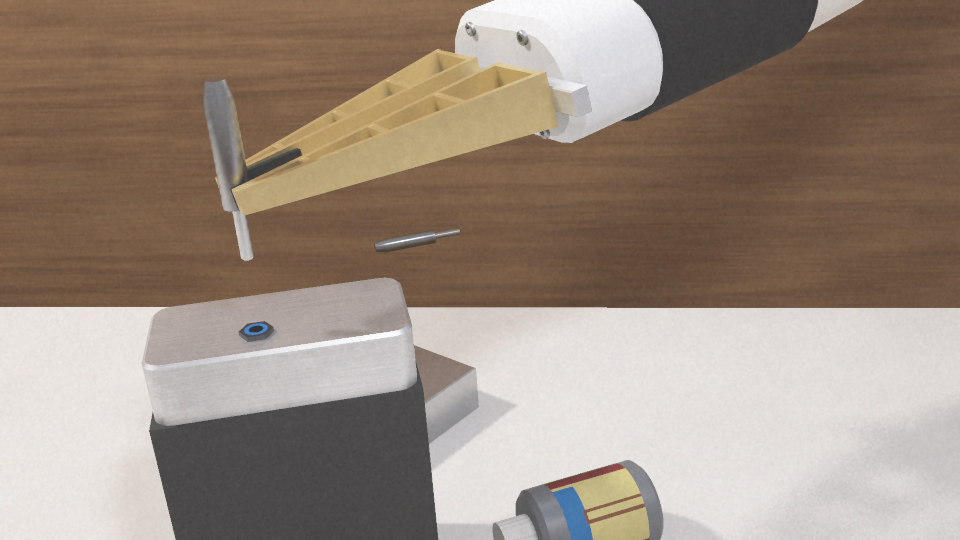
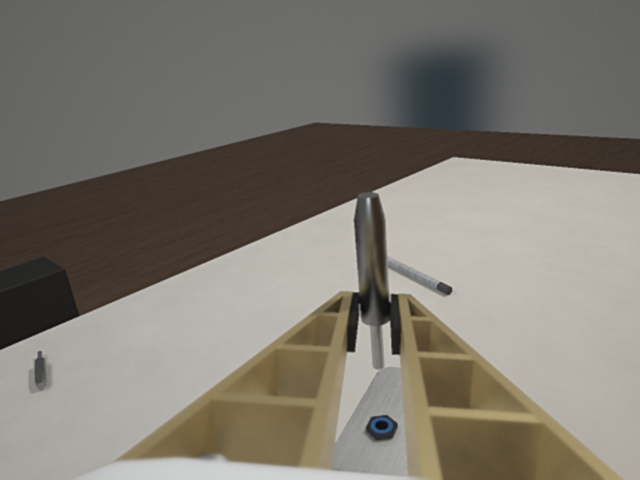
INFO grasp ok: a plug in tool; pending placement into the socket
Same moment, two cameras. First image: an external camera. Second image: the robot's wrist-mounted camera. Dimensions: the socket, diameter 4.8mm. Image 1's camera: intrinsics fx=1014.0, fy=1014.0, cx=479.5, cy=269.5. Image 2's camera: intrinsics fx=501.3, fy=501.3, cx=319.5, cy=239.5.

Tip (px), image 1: [247, 258]
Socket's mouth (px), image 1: [256, 329]
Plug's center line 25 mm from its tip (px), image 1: [234, 184]
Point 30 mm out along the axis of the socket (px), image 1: [240, 245]
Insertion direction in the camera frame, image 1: [0.06, 0.90, 0.44]
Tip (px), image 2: [378, 367]
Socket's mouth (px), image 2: [381, 425]
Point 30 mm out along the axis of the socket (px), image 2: [377, 351]
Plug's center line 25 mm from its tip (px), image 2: [374, 298]
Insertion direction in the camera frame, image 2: [0.09, 0.93, 0.37]
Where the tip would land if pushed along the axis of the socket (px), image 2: [382, 428]
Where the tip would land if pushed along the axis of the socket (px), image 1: [259, 327]

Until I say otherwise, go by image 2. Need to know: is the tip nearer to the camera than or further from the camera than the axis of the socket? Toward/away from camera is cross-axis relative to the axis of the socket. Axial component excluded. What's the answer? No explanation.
Nearer

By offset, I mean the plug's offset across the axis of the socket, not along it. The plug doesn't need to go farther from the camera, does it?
Yes, it does.

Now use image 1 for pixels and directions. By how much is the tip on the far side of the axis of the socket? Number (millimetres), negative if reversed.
0
